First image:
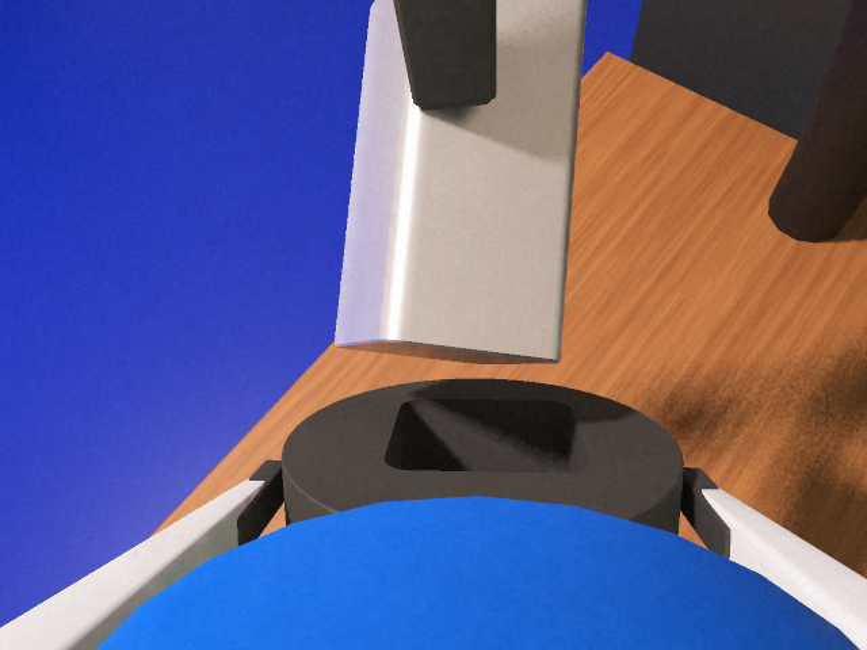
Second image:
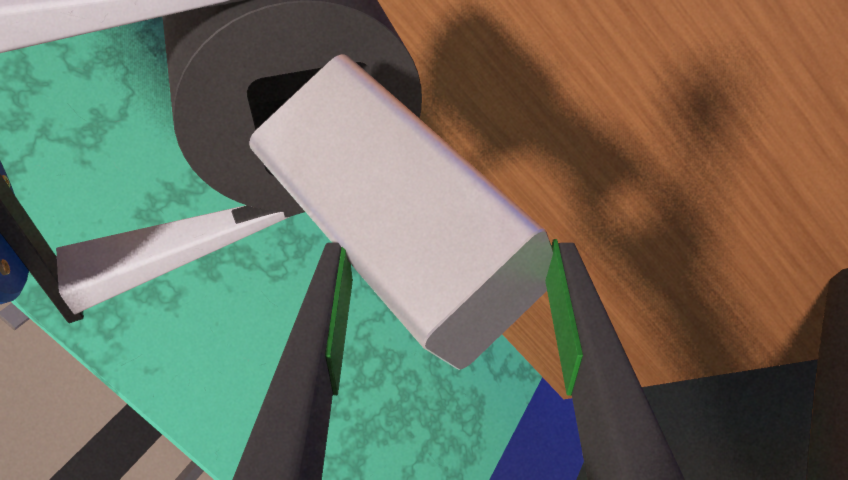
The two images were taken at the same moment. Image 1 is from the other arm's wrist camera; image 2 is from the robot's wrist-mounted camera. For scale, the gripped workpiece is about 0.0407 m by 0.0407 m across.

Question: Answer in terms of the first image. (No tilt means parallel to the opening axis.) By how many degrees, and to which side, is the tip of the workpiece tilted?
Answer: 5° to the left
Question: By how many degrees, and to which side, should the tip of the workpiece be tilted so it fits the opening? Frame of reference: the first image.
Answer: 5° to the right
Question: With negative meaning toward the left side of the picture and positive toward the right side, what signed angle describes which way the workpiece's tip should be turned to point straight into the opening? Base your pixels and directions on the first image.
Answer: +5°
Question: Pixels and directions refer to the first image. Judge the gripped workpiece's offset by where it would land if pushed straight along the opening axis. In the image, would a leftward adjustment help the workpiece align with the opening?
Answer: No
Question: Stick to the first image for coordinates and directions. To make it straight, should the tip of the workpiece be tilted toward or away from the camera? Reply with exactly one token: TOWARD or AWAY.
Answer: AWAY
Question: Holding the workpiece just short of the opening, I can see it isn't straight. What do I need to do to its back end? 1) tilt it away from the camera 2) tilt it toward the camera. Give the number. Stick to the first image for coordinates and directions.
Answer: 2
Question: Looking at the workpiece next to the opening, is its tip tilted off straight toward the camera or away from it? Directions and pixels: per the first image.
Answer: Its tip is tilted off toward the camera.
